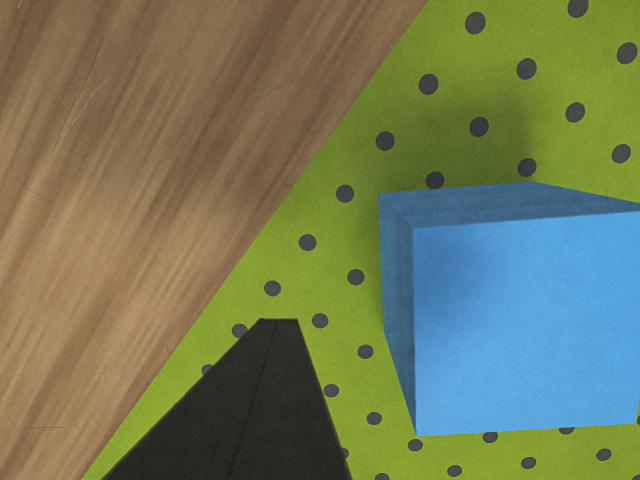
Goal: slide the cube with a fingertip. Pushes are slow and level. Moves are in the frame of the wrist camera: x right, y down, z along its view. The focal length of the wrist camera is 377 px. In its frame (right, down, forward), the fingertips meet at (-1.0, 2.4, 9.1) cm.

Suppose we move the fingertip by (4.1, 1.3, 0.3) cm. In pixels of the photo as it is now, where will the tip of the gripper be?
(444, 390)

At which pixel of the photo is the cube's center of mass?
(483, 288)

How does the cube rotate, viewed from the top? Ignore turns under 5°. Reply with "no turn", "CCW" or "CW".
CCW

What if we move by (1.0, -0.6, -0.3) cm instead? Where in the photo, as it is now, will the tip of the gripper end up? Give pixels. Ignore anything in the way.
(322, 319)

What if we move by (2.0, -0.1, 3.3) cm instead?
(351, 311)
